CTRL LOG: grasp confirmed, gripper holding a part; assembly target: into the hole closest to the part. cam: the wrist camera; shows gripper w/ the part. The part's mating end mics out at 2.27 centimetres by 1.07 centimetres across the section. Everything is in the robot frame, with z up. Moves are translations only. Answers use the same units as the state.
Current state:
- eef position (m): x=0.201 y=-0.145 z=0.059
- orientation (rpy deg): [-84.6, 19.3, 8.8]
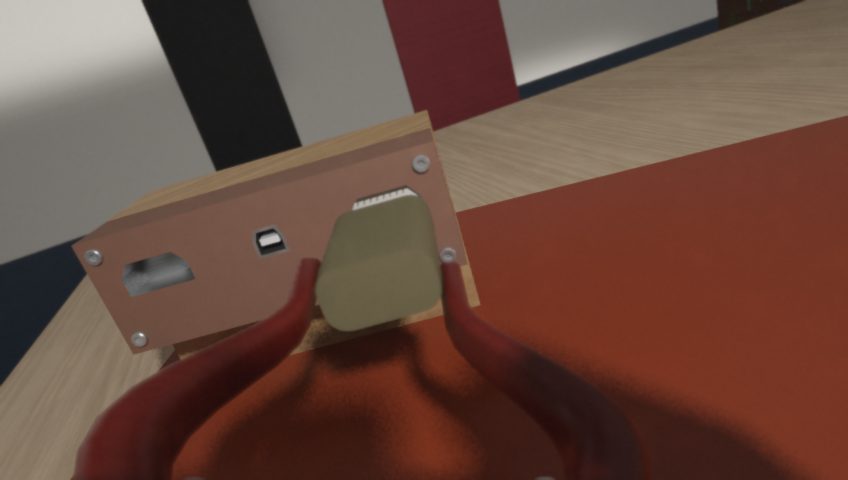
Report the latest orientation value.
[-84.6, 19.3, 8.8]
